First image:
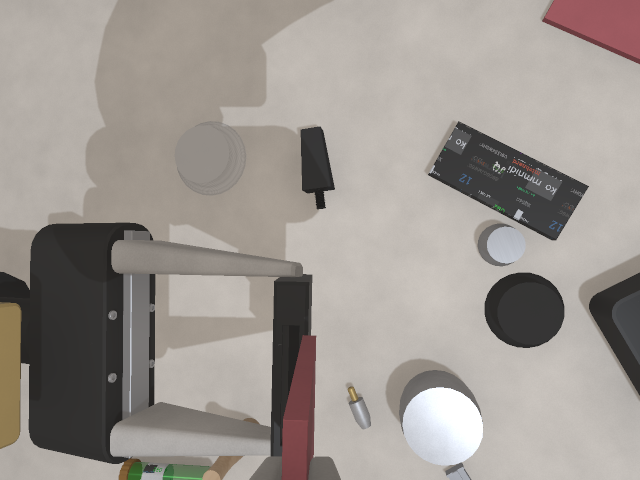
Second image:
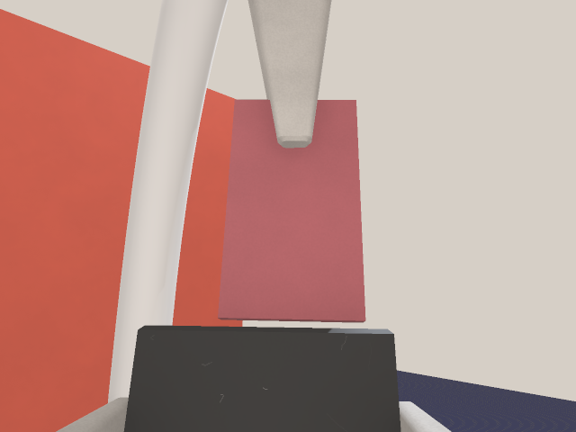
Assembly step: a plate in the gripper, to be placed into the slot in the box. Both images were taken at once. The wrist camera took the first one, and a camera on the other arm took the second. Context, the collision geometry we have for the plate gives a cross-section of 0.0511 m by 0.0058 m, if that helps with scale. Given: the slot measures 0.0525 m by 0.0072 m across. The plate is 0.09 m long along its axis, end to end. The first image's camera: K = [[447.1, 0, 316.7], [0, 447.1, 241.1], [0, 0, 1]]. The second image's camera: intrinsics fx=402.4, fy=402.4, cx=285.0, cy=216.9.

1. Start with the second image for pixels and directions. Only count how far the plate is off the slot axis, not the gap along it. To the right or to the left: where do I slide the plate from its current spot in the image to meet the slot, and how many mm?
To the left, 3 mm
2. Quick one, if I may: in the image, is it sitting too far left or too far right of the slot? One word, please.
right
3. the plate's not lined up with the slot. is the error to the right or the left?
to the right
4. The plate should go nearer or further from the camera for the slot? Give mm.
Nearer, 8 mm.
